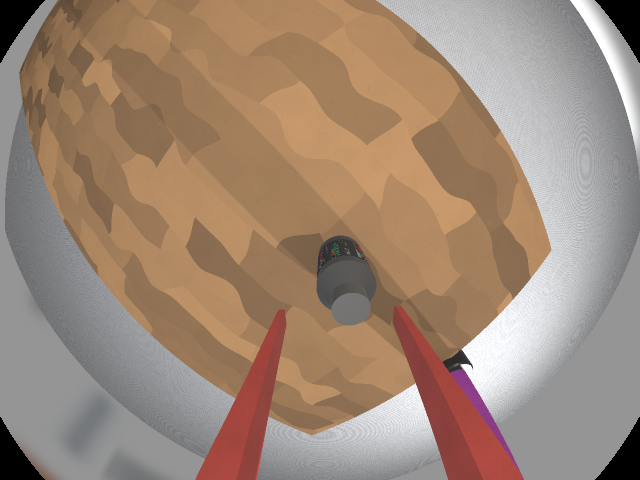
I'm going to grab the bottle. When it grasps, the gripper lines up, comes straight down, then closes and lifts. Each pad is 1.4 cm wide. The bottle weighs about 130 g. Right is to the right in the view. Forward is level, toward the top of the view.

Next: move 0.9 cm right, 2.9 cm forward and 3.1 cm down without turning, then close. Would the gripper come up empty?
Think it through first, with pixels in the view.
Open fingertips: (301, 259) and (397, 256)
Their height above the table: 8.8 cm
Way in: clear.
Between the pads: nothing. They close 0.9 cm to the side of it.
Answer: Yes

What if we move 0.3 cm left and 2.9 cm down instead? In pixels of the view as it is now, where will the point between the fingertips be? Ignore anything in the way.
(333, 294)

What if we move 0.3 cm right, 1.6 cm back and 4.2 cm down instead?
(339, 302)

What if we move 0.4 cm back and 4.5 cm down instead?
(336, 289)

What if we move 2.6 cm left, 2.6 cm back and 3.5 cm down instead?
(305, 317)

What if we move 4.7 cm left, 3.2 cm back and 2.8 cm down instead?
(280, 326)

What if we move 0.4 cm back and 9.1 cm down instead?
(334, 267)

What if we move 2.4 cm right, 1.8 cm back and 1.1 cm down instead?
(369, 326)

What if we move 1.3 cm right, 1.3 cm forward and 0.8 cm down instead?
(359, 292)
